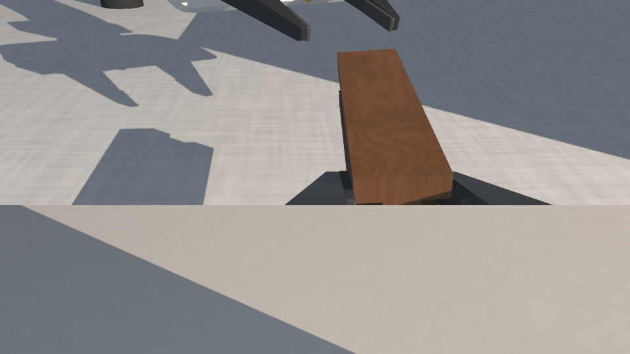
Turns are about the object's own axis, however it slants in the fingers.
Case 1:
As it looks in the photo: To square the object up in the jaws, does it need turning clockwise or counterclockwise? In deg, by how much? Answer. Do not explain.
Clockwise, 4°

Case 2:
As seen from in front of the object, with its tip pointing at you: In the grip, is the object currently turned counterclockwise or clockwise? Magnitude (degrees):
Clockwise, 4°
